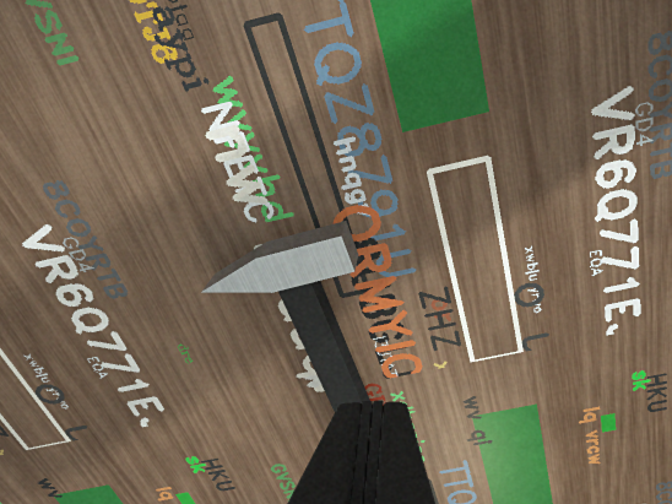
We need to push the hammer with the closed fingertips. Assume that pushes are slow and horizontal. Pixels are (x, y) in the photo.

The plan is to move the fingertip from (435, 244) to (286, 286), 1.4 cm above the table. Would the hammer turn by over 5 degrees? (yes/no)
no
